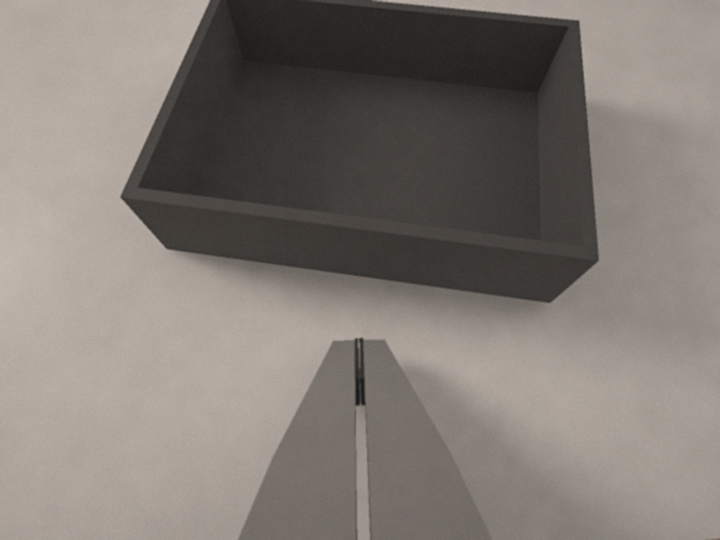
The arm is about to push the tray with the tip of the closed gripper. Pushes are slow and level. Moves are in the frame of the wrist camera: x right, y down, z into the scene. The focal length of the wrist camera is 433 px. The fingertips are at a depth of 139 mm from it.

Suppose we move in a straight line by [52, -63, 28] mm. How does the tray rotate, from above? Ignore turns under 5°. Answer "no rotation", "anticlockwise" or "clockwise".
anticlockwise
